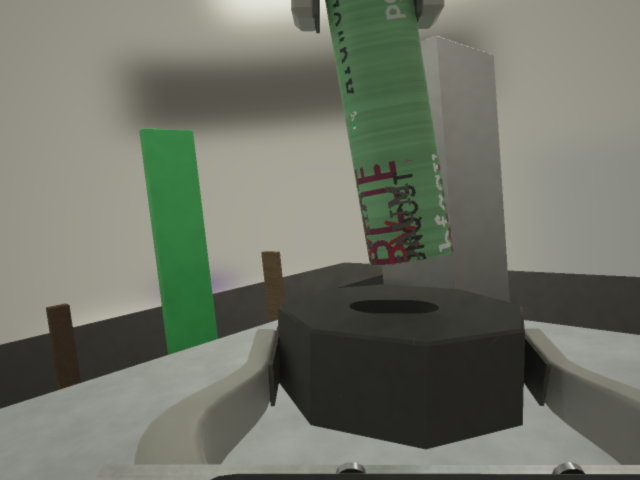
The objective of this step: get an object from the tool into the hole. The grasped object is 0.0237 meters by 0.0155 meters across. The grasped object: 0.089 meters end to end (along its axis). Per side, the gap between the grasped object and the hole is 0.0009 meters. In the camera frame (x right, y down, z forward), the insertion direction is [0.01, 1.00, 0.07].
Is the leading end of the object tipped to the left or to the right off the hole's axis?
right
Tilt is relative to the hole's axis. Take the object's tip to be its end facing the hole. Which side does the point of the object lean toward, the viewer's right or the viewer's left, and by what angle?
The viewer's right, 10°
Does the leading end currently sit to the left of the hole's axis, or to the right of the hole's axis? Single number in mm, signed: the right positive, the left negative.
4.8
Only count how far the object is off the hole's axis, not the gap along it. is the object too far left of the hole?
no
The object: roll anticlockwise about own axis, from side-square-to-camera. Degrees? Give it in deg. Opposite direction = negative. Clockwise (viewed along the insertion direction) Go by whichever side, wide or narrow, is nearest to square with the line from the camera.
8
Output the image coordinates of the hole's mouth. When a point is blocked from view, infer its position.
(393, 306)
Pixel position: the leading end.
(411, 257)
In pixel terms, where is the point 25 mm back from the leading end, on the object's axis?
(396, 170)
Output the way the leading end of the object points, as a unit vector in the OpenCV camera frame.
[0.17, 0.98, 0.05]
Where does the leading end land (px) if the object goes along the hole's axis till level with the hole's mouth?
(410, 305)
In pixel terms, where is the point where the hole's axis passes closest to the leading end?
(393, 257)
